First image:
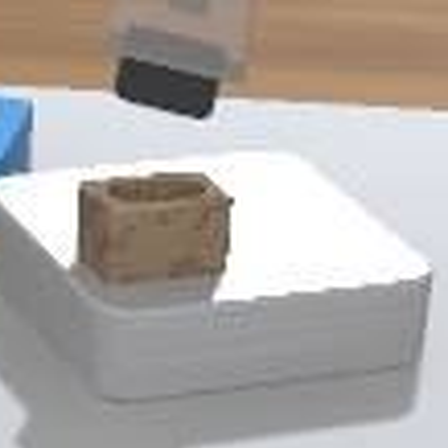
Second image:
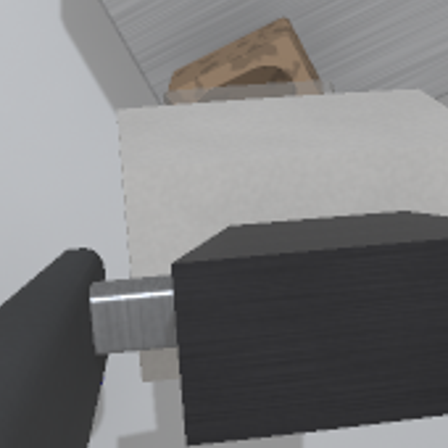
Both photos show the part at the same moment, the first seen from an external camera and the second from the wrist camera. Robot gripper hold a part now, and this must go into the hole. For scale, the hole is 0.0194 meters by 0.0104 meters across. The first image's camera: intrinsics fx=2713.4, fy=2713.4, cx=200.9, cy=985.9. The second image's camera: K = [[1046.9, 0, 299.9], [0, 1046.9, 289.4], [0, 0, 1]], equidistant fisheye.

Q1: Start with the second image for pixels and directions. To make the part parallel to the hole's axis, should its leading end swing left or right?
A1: Right

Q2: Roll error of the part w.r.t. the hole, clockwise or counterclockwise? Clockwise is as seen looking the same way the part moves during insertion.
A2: Clockwise

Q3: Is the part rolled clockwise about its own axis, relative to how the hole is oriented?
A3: Yes

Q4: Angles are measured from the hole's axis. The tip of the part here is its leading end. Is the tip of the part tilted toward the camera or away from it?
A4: away
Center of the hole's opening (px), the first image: [156, 190]
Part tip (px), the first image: [162, 105]
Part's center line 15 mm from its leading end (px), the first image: [181, 22]
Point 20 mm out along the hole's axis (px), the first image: [163, 84]
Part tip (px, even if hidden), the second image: [243, 133]
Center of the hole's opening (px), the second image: [245, 103]
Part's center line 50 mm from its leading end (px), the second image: [298, 225]
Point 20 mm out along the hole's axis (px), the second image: [242, 141]
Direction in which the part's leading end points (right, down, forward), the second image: [-0.19, -0.37, 0.91]
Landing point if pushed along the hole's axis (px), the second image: [245, 102]
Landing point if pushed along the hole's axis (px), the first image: [156, 190]
